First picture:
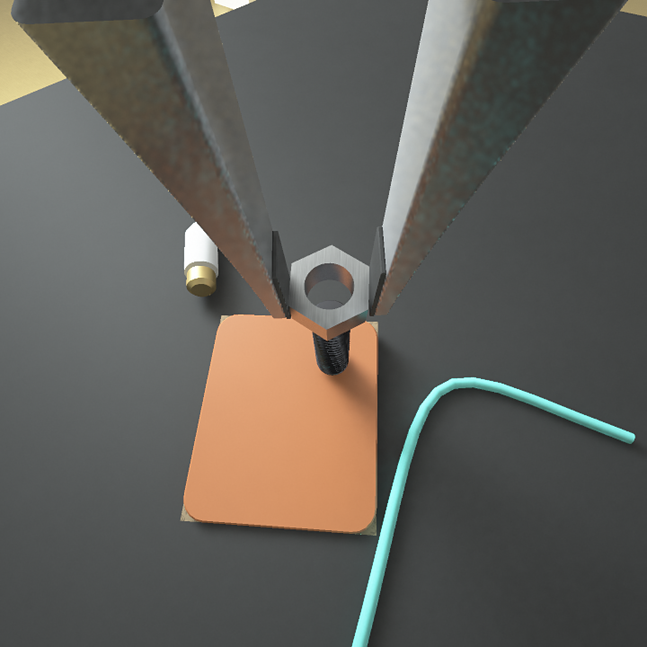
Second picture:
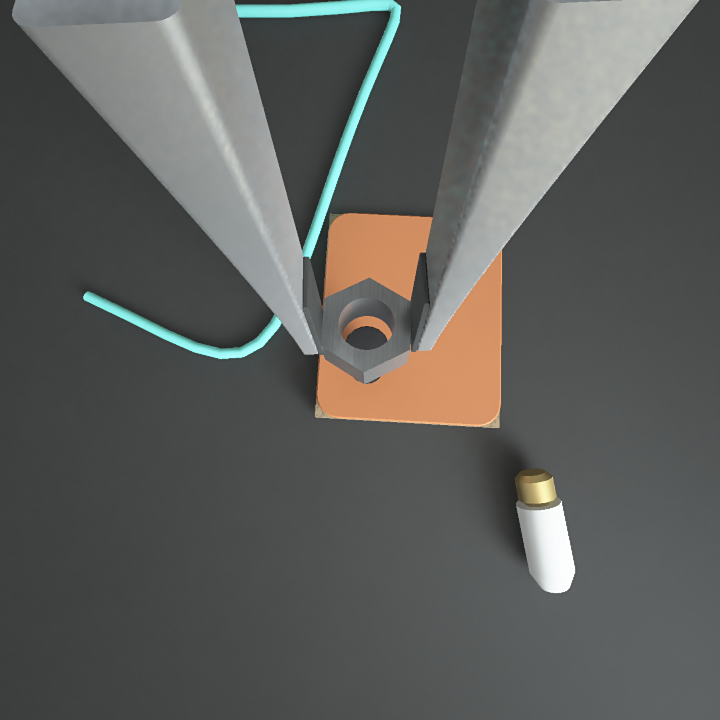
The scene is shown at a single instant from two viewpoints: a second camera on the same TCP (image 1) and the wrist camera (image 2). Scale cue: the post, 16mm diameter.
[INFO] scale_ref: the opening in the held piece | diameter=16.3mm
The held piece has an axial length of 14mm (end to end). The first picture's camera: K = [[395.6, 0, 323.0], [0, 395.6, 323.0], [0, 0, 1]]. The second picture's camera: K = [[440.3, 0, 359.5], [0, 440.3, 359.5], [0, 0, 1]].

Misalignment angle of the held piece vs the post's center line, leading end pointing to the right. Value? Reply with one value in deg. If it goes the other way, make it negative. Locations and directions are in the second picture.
1
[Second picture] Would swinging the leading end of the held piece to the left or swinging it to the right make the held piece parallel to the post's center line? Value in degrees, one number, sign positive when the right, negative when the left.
-1
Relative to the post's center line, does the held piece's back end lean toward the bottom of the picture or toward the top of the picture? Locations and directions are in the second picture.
up
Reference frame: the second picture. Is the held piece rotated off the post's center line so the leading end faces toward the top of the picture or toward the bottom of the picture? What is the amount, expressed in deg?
down, 9 deg
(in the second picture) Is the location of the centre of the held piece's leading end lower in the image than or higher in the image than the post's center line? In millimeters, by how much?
higher, 0.1 mm
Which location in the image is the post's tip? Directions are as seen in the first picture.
(330, 316)
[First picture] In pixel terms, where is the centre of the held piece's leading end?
(329, 300)
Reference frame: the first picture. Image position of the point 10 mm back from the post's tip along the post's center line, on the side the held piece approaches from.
(329, 304)
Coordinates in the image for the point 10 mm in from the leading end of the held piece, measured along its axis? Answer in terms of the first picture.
(329, 290)
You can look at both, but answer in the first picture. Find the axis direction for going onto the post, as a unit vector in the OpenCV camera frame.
[0.04, 0.44, 0.90]
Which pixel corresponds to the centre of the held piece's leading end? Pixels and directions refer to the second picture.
(367, 339)
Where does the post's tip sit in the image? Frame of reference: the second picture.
(367, 347)
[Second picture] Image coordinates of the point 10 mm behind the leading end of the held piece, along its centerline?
(366, 327)
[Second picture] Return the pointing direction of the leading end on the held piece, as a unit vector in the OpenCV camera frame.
[0.03, 0.30, 0.95]
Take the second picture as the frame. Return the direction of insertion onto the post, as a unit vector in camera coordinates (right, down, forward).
[0.01, 0.16, 0.99]
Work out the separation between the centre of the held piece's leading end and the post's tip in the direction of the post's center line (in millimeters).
12.7 mm
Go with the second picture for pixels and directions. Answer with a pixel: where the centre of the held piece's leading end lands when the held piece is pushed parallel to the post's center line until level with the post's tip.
(367, 347)
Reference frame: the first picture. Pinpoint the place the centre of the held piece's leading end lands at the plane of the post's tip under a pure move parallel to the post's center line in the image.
(330, 317)
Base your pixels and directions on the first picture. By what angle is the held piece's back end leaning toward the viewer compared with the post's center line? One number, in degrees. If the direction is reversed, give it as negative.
9
